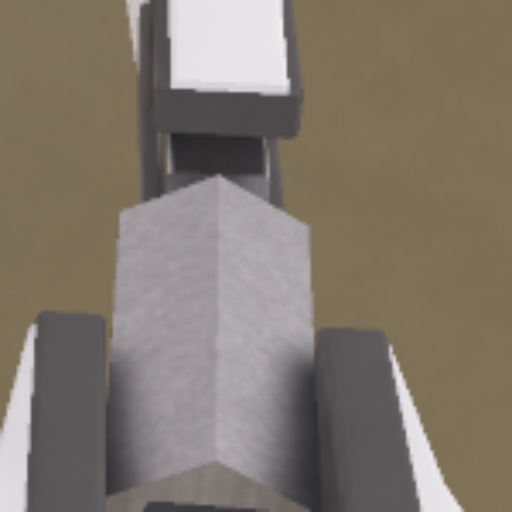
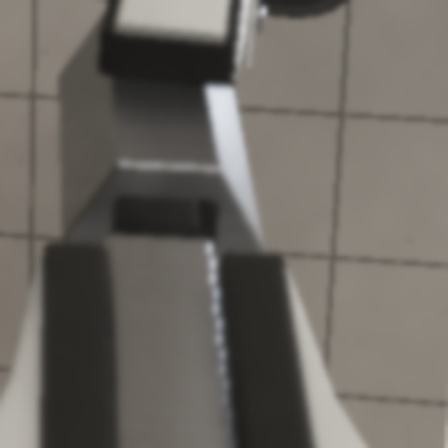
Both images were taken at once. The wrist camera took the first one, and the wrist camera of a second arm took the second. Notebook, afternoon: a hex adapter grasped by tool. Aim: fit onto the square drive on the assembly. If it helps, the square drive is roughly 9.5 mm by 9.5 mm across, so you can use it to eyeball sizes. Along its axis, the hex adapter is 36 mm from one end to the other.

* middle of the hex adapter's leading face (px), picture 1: (209, 259)
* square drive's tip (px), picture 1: (214, 216)
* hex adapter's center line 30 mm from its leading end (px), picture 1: (206, 494)
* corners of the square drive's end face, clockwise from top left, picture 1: (166, 171), (271, 176), (261, 260), (159, 255)
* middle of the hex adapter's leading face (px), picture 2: (163, 243)
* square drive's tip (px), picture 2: (155, 283)
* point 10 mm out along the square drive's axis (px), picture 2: (151, 225)
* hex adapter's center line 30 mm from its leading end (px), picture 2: (147, 105)
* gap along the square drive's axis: 8.1 mm
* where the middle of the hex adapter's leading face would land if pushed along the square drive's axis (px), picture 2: (166, 291)
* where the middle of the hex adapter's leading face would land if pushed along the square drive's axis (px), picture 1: (206, 206)

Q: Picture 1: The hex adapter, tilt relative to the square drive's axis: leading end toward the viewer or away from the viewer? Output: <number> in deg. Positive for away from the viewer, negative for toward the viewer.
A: -0.5

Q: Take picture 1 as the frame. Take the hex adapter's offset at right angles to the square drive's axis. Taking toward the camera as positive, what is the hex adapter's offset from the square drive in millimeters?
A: 1.2 mm

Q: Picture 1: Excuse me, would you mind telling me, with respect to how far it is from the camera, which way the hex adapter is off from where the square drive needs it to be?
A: Too near the camera

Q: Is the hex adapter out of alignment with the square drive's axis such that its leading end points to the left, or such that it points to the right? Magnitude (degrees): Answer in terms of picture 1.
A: right, 2.4°

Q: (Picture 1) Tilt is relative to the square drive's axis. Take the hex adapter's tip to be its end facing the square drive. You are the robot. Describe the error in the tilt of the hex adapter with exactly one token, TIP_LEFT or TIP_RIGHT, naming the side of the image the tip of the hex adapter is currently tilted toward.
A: TIP_RIGHT
